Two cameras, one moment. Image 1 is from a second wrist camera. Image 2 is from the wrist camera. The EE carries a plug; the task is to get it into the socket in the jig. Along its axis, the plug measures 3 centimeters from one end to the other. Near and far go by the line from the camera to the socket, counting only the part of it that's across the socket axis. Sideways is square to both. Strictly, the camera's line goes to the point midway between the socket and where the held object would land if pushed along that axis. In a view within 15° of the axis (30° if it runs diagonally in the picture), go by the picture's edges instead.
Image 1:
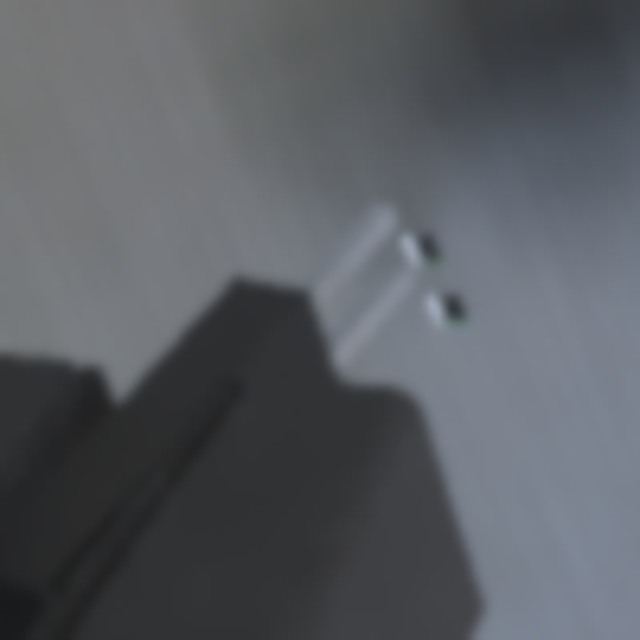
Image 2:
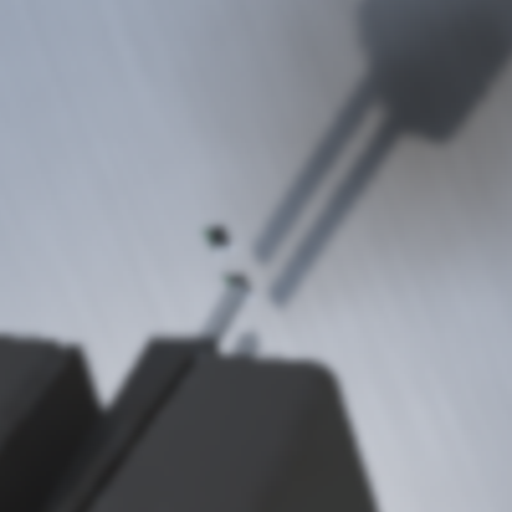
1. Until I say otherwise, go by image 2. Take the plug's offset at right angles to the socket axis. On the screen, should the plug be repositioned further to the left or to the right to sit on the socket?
It should be repositioned further to the left.

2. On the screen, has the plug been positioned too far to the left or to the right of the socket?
It has been positioned too far to the right.

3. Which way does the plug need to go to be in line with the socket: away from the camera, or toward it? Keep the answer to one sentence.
It needs to go toward the camera.

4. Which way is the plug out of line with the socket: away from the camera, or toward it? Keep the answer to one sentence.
It is out of line away from the camera.

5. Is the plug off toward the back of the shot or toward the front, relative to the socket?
Toward the back
